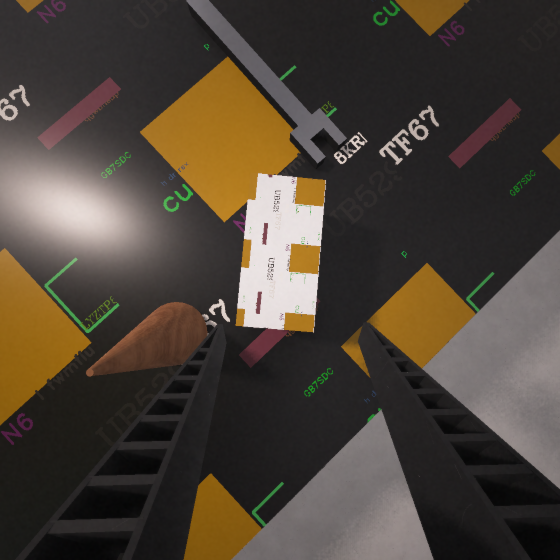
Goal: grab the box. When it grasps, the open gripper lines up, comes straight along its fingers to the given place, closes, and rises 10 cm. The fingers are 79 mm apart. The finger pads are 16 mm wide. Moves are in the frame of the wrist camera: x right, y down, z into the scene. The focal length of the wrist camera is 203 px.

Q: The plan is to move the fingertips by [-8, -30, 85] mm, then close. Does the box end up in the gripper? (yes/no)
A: yes

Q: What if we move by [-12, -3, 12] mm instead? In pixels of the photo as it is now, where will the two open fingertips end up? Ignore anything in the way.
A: [210, 324] and [333, 322]

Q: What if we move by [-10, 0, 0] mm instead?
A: [206, 333] and [343, 332]
